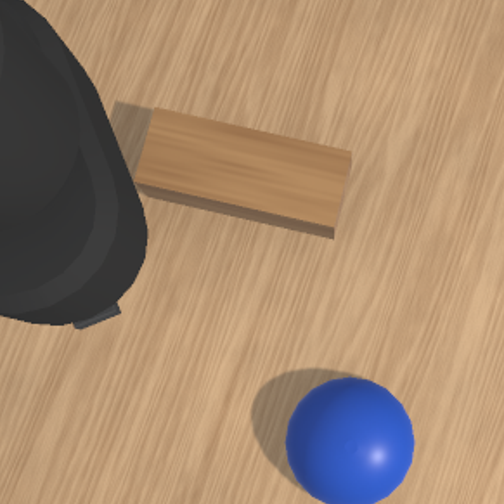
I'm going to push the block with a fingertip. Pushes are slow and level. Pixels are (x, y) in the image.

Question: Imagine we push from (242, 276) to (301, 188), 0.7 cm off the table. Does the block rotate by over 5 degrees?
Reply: Yes.

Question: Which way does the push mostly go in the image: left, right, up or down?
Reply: up
